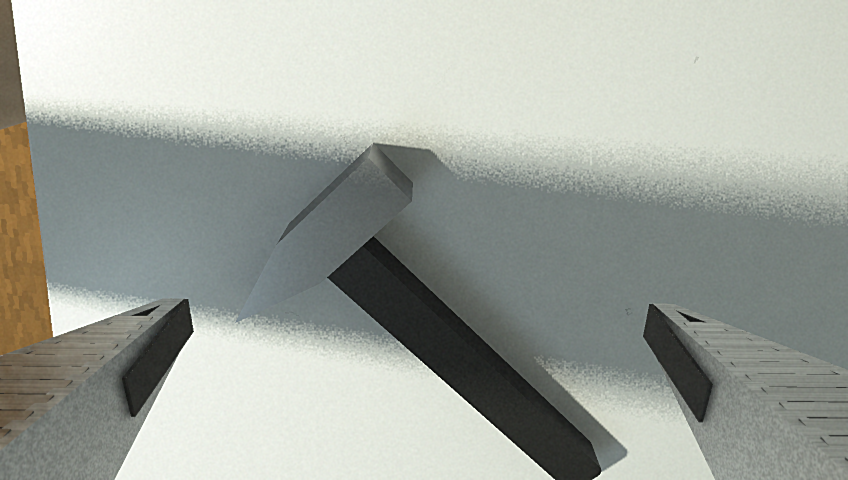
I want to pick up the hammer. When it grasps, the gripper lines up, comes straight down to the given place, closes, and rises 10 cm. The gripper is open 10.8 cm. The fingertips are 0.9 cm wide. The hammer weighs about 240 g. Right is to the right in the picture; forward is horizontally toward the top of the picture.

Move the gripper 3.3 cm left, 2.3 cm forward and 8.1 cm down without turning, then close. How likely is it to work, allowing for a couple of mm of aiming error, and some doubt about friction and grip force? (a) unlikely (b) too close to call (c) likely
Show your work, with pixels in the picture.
Open fingertips: (174, 140) and (479, 144)
Their height above the table: 0.3 cm
Way in: clear.
The fingers overlap it by 1.7 cm from their tips.
They meet a corner or a slope.
That's too steep for friction to hold.
Answer: a
